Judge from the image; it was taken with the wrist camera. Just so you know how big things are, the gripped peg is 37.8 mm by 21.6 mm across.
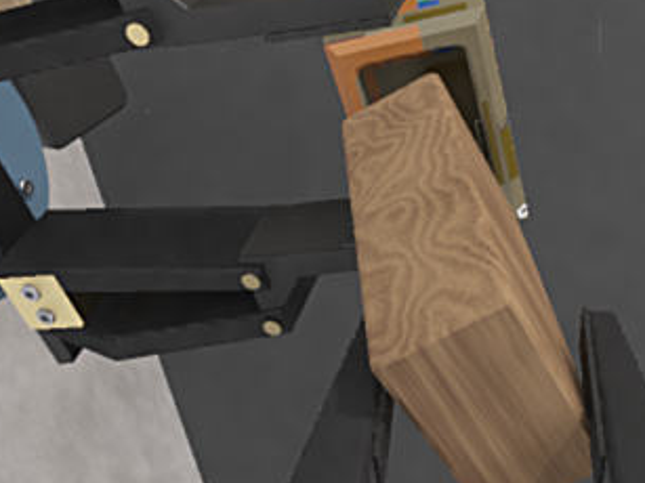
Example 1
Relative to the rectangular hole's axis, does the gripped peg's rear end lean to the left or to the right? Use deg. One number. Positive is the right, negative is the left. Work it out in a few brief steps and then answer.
Tip at (431, 170)
50 mm back along its center line: (469, 307)
If it were straight, that would be at (439, 319)
The difference has a component of 30.1 px to the right
At about 6.07 px/mm, that's 30.1 / 6.07 = 5.0 mm
Its rear end leans asin(5.0 / 50) = 6° that way, so its tip points to the left
Answer: +6
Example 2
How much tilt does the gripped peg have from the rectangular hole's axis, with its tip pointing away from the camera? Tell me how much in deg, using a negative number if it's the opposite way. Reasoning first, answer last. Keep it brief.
If it were straight, the gripped peg would be seen about 29° from end-on
It's seen about 27° from end-on
Its rear end leans 29 - 27 = 2° nearer to the camera, so its tip points further from the camera
Answer: +2
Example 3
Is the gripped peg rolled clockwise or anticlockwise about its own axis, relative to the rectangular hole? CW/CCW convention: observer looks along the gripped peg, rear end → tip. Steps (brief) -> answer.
Across its tip, its midline runs from (391, 192) to (472, 148)
Matched to the rectangular hole, that would run from (386, 183) to (476, 158)
So it's rolled about 14° anticlockwise
Answer: Anticlockwise
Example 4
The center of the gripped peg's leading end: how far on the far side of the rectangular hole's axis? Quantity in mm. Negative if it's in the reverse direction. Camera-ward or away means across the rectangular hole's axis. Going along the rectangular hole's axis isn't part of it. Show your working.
Tip at (431, 170), rectangular hole at (432, 142)
Gap along the axis ≈ 7.8 mm
Pushed straight in, it lands at (430, 152)
Its miss has a component of 9.9 px further from the camera
Scale that way ≈ 4.3 px/mm
Offset = 9.9 / 4.3 = 2.3 mm
Answer: +2.3
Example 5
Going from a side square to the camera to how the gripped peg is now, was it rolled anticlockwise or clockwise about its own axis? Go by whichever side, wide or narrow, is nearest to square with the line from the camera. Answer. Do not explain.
Anticlockwise
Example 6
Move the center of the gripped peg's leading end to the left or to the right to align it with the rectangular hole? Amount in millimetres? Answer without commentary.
0.5 mm right
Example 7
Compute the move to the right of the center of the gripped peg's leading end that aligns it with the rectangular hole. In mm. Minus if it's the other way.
+0.5
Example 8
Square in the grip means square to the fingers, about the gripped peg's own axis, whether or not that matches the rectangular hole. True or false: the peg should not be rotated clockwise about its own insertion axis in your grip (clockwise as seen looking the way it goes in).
False
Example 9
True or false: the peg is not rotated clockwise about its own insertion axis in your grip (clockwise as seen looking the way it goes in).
True
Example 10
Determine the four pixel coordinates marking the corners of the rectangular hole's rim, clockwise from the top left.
(355, 69), (464, 44), (501, 208), (405, 229)
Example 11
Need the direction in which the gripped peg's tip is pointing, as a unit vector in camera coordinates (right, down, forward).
[-0.17, -0.60, 0.78]
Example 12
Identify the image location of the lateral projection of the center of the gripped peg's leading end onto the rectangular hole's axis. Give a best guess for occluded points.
(433, 160)
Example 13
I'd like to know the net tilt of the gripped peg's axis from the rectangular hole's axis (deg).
6
